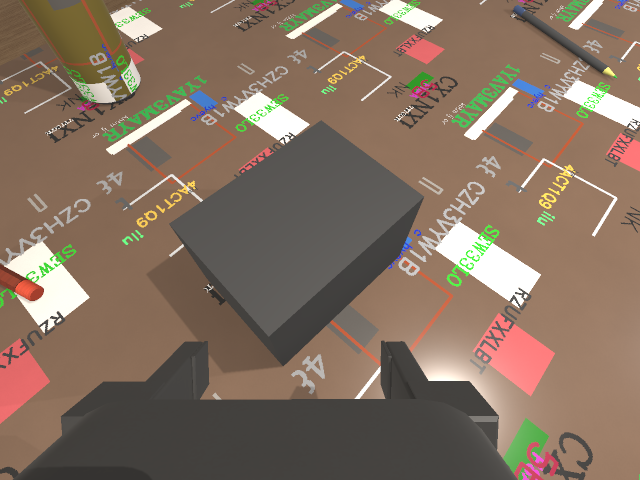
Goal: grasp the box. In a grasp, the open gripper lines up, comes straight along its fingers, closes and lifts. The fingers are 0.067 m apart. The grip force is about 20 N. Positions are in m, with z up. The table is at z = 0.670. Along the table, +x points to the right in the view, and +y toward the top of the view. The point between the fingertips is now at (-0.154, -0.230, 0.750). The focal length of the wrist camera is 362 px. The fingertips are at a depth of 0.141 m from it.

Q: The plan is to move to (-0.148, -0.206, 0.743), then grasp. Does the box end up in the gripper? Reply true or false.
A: false

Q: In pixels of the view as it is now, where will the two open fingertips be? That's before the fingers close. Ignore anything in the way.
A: (235, 307) and (387, 306)
